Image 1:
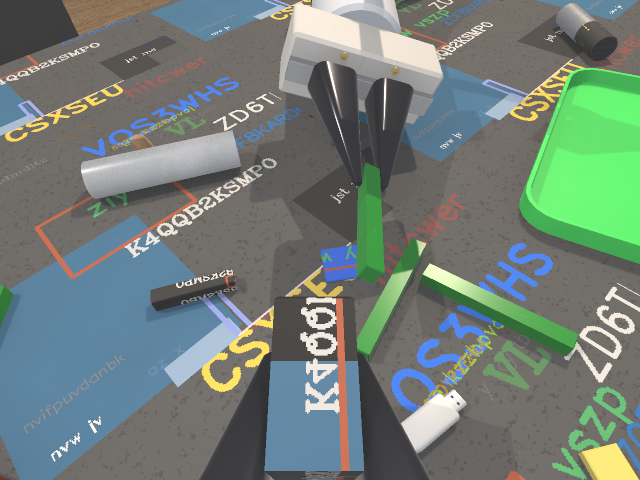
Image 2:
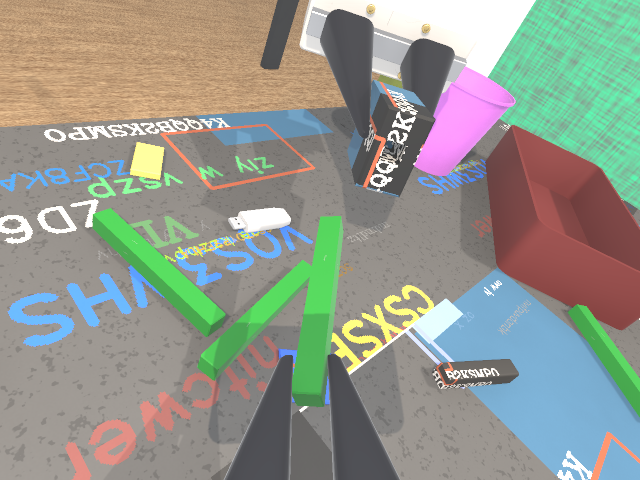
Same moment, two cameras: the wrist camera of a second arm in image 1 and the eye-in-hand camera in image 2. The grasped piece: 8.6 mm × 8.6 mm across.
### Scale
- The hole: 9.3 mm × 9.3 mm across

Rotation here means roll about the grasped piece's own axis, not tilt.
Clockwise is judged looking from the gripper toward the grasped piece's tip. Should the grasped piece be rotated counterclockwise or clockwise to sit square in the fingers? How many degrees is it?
Clockwise, 9 deg
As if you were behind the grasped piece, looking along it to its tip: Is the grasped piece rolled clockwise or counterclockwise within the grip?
Counterclockwise
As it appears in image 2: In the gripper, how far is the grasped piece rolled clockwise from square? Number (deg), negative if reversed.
-9
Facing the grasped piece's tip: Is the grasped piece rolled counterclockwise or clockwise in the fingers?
Clockwise
